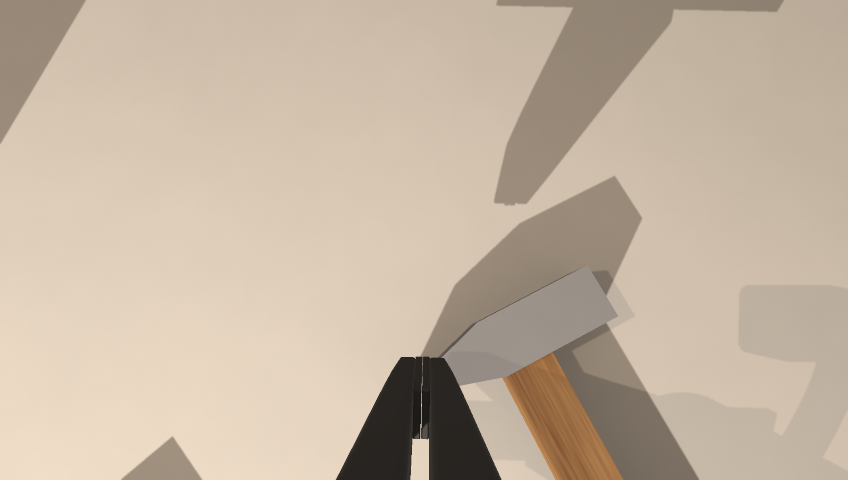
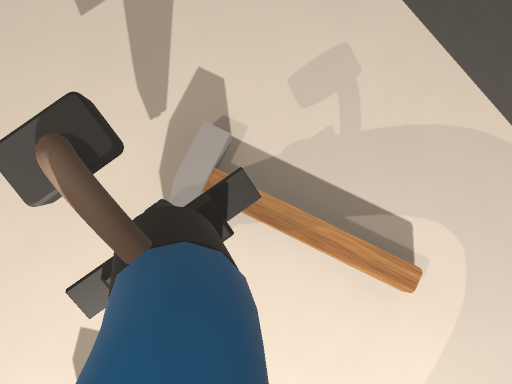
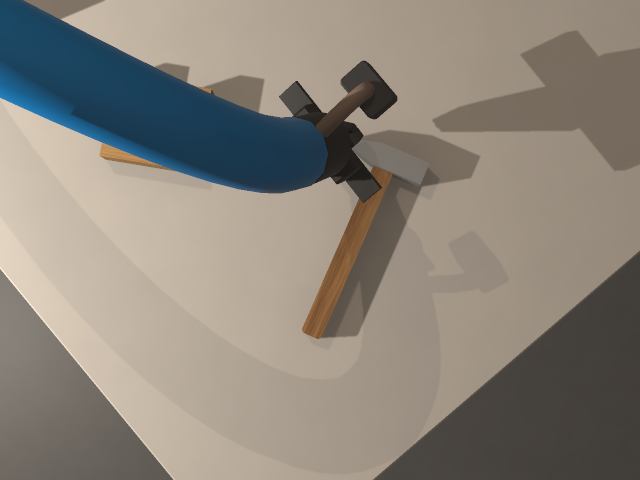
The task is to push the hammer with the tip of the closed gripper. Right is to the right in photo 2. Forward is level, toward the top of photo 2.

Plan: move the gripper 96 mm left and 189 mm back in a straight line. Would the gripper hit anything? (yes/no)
no
